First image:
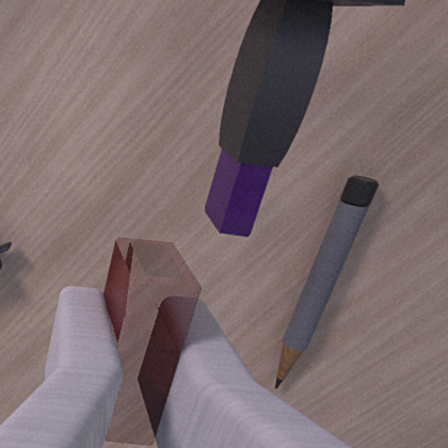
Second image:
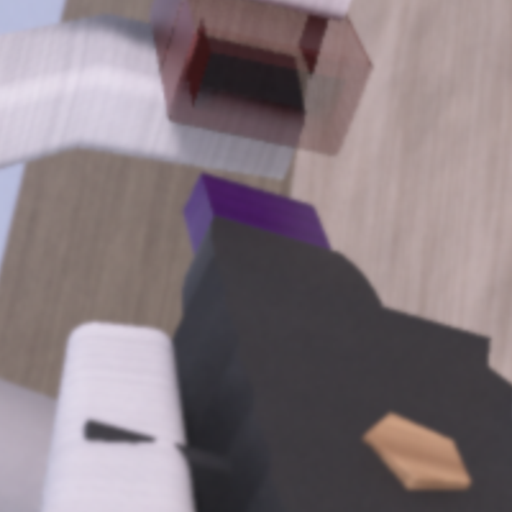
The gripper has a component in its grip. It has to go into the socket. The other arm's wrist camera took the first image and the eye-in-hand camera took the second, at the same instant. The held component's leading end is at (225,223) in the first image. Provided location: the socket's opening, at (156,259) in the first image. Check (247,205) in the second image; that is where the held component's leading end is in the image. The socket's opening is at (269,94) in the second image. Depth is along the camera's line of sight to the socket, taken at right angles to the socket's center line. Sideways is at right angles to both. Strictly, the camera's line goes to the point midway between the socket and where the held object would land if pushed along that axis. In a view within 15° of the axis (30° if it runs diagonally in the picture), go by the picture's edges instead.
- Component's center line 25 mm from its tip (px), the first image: (284,33)
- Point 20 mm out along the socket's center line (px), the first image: (192,122)
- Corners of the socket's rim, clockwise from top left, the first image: (129,241), (164,244), (185,279), (146,275)
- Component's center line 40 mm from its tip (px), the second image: (334,472)
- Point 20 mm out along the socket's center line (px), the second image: (300,188)
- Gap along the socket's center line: 6 mm
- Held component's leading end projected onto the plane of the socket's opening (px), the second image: (239,175)
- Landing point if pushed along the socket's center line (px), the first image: (212,264)
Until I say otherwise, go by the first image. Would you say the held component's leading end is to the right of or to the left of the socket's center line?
Right
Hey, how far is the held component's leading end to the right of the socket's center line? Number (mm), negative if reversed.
8
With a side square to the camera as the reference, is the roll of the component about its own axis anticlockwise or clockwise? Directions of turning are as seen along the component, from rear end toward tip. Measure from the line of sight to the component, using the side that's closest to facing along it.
Anticlockwise
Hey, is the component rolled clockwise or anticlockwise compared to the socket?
Clockwise
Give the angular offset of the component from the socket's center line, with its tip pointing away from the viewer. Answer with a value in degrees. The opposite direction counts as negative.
-3
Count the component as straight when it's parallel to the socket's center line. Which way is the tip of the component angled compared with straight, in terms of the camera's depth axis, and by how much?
Toward the camera, 3°
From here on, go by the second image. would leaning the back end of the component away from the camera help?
no
